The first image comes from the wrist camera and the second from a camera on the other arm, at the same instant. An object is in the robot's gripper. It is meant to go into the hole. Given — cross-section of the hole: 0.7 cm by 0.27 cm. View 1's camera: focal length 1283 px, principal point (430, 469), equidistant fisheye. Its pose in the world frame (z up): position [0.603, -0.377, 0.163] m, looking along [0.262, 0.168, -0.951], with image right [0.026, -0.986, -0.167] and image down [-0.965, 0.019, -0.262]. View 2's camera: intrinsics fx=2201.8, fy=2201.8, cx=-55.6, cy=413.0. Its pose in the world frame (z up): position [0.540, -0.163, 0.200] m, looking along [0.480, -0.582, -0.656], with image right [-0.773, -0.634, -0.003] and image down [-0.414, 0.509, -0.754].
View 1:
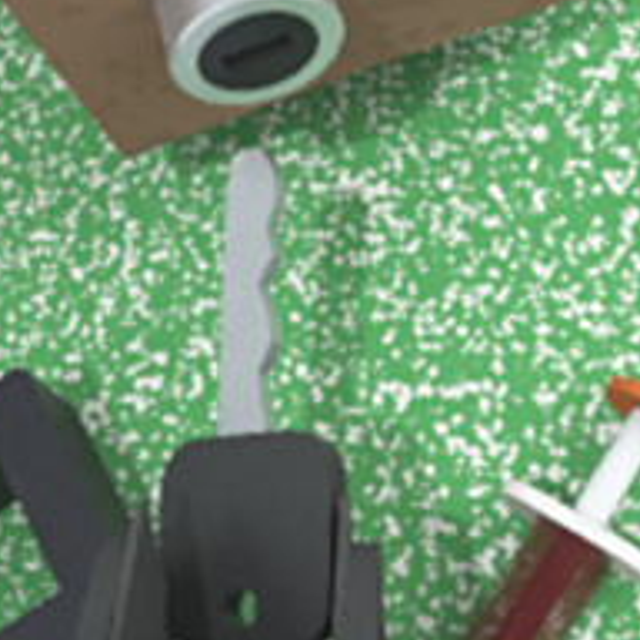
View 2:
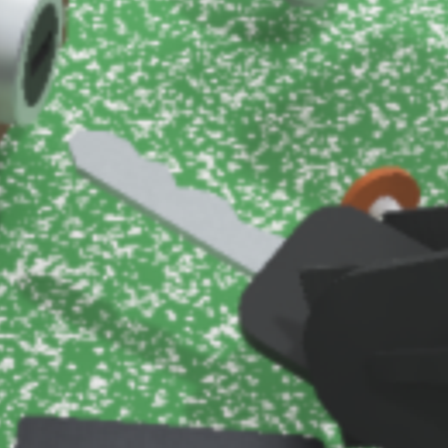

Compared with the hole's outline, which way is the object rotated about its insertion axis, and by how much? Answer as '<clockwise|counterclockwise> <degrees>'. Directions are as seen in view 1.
counterclockwise 21.1

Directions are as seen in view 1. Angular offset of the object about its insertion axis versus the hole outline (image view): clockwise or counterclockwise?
counterclockwise

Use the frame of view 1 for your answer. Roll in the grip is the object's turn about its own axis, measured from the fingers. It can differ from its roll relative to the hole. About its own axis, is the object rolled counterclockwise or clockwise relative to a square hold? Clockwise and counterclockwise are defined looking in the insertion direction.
Counterclockwise

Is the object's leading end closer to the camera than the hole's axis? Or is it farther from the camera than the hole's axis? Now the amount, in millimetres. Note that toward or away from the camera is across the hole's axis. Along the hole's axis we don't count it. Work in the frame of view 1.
9 mm farther

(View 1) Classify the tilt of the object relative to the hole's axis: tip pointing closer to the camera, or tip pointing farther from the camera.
Closer

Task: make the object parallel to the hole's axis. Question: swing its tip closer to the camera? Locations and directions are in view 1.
No
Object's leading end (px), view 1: (258, 151)
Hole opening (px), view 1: (258, 52)
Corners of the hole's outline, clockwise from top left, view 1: (220, 57), (288, 32), (295, 47), (228, 72)
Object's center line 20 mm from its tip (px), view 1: (252, 346)
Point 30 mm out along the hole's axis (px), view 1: (336, 319)
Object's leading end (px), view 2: (73, 139)
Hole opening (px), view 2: (40, 54)
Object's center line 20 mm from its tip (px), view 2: (211, 221)
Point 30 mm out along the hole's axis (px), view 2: (290, 105)
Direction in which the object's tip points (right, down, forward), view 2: [-0.77, -0.52, 0.38]
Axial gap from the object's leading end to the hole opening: 6 mm
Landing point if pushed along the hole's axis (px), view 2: (28, 130)
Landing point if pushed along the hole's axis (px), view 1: (246, 108)
